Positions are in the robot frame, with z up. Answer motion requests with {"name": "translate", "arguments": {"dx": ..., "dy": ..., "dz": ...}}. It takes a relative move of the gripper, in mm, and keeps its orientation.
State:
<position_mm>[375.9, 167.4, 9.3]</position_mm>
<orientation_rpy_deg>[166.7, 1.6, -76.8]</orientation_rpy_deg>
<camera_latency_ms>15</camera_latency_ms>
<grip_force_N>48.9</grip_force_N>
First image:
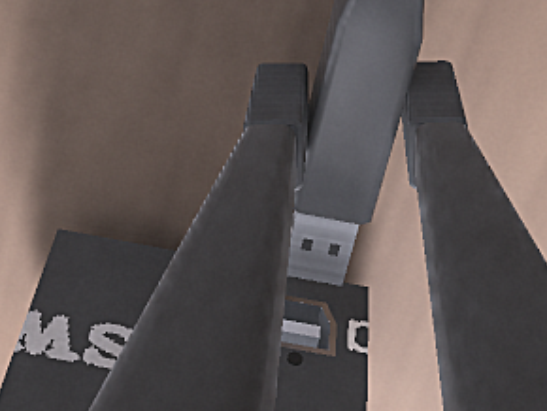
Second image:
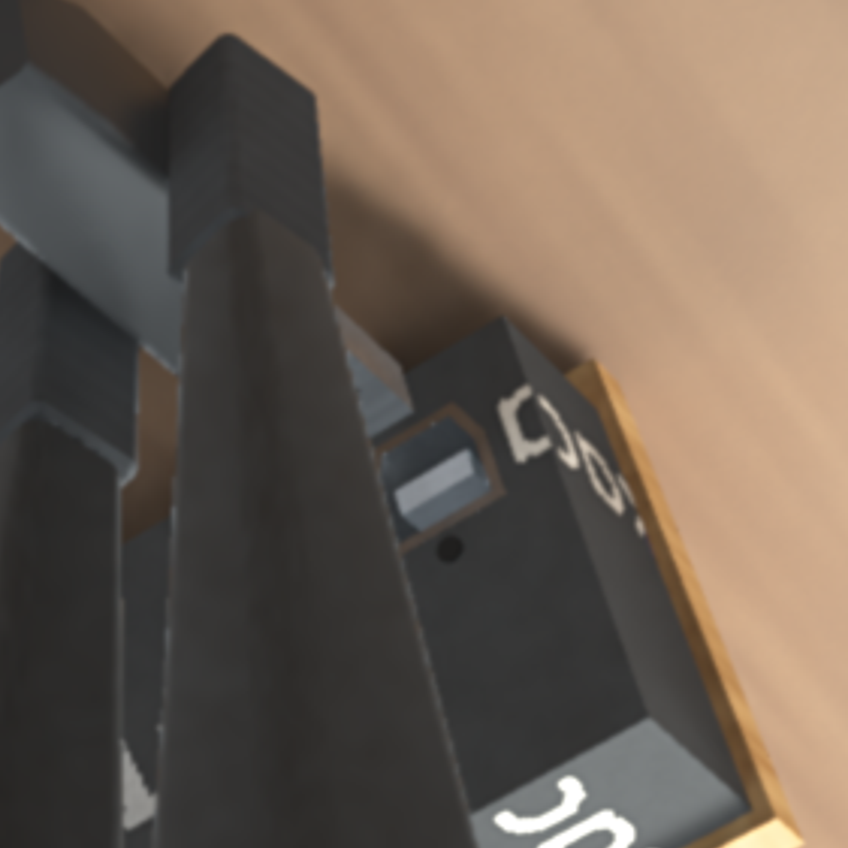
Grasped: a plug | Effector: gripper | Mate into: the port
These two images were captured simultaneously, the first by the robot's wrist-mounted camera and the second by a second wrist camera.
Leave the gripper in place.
{"name": "translate", "arguments": {"dx": 0.0, "dy": 0.0, "dz": 0.0}}
